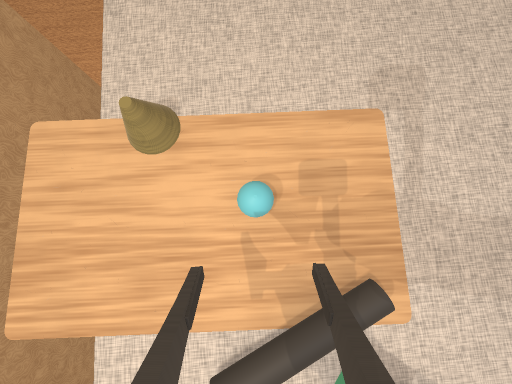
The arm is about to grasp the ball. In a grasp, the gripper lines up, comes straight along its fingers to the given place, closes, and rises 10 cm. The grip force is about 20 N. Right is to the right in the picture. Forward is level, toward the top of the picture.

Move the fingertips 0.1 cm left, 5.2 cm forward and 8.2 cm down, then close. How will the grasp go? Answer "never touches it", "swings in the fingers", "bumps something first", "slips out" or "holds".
holds
